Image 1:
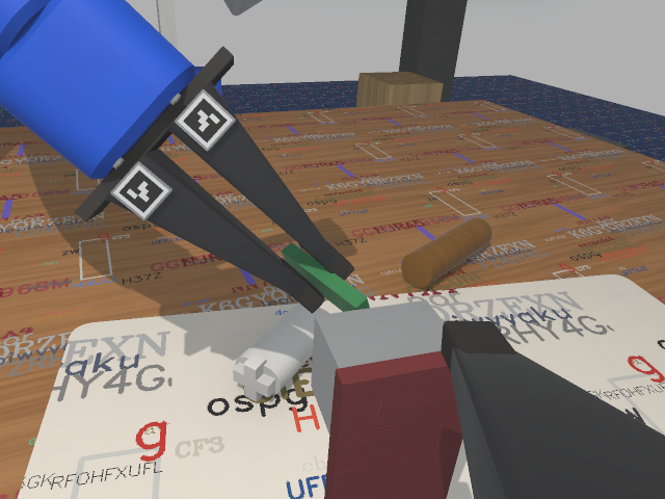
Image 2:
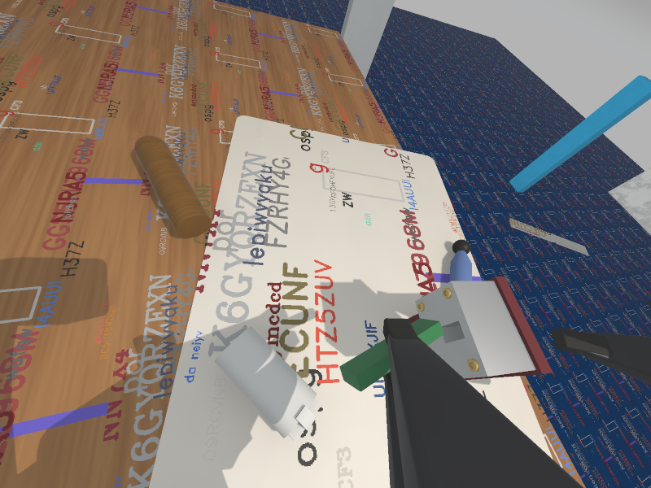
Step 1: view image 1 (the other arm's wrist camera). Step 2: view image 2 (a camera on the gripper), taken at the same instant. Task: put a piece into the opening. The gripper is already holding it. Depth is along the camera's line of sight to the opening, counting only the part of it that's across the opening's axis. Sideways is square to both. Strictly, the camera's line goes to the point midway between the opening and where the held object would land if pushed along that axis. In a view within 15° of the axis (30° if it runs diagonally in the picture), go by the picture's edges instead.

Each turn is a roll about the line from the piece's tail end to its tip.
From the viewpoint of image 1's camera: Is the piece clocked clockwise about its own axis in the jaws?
Yes
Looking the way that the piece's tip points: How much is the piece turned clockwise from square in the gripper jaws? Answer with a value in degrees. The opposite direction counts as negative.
-22
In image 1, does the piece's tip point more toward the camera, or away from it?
Toward
